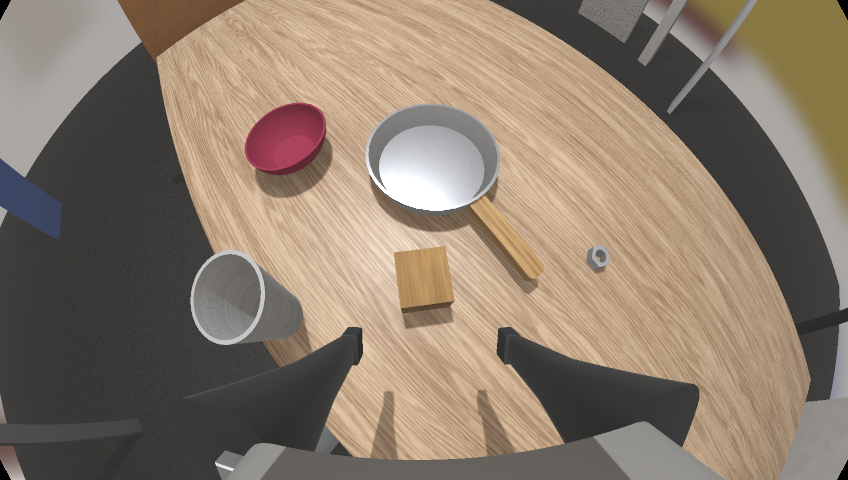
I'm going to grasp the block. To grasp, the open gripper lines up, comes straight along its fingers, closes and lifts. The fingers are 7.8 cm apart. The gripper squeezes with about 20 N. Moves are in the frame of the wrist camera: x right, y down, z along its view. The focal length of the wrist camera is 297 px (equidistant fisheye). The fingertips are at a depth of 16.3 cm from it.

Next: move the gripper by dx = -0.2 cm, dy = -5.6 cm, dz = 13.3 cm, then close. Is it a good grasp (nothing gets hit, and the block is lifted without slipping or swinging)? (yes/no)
no

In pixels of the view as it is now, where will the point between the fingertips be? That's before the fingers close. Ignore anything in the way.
[426, 243]

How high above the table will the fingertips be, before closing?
2.8 cm

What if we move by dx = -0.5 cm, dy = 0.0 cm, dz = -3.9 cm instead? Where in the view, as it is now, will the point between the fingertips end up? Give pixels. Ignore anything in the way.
[420, 372]

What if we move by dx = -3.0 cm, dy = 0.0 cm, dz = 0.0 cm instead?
[378, 342]

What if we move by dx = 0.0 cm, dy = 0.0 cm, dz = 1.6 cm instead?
[430, 334]

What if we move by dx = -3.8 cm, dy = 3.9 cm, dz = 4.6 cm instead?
[378, 369]
